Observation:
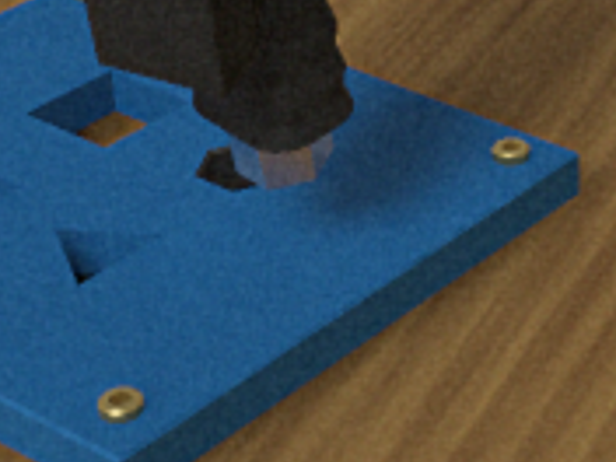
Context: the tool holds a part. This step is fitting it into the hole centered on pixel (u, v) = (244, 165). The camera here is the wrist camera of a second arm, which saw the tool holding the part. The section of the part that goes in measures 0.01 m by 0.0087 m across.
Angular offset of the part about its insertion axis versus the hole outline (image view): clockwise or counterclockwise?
clockwise

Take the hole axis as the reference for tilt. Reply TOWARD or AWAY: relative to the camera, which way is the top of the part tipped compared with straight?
TOWARD

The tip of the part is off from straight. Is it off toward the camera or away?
away

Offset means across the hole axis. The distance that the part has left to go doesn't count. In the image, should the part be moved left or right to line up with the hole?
Left

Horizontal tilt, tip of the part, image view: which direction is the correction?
Left

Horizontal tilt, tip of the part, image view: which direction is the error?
Right

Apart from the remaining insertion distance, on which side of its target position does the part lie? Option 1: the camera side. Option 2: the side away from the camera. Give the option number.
1
